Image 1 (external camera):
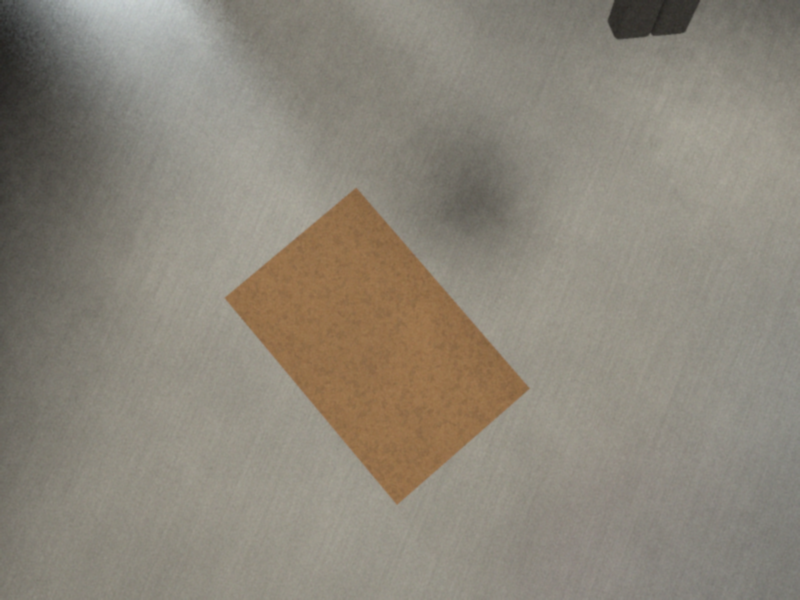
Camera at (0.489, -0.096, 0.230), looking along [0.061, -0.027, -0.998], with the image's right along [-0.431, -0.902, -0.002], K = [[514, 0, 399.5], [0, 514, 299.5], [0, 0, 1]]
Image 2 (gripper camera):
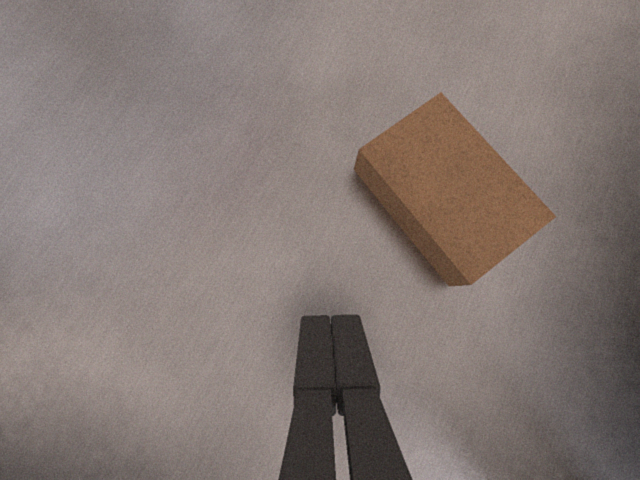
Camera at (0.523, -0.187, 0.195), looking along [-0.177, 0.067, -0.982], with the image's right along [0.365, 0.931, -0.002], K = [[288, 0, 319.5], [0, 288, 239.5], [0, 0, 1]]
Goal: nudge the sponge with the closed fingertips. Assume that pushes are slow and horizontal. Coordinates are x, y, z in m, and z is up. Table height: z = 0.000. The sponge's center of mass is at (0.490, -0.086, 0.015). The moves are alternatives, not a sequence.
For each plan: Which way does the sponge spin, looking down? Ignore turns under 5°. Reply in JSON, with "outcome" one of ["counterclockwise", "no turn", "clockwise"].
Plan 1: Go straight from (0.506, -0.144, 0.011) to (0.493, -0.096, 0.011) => {"outcome": "no turn"}
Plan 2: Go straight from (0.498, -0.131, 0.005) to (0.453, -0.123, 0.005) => {"outcome": "clockwise"}
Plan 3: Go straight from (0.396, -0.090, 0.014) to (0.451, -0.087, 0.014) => {"outcome": "no turn"}
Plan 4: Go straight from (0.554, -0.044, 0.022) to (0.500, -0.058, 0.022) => {"outcome": "counterclockwise"}
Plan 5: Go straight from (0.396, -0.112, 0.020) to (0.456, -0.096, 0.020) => {"outcome": "no turn"}
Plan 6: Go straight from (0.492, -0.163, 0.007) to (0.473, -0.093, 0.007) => {"outcome": "clockwise"}
